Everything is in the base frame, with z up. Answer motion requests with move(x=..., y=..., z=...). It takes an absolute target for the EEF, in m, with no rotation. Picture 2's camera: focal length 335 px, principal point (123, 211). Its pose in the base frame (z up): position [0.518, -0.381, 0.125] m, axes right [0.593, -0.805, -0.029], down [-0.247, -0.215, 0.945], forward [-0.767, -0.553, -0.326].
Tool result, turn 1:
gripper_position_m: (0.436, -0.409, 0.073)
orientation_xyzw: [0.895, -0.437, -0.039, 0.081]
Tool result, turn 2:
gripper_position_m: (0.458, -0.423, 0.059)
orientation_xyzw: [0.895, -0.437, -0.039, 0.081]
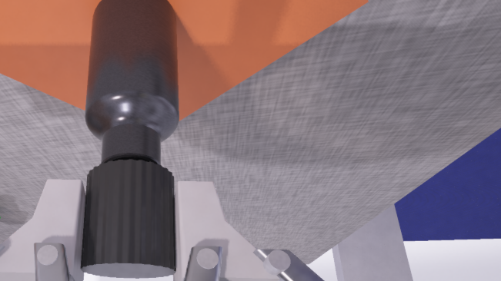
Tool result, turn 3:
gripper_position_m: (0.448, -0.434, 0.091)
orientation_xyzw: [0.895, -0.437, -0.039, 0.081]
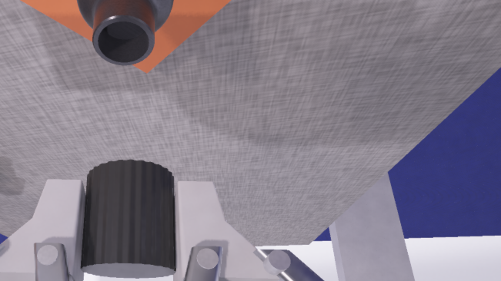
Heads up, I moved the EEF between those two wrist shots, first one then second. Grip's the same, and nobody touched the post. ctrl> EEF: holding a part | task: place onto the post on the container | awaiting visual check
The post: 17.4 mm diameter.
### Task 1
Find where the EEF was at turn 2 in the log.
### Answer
(0.458, -0.423, 0.059)
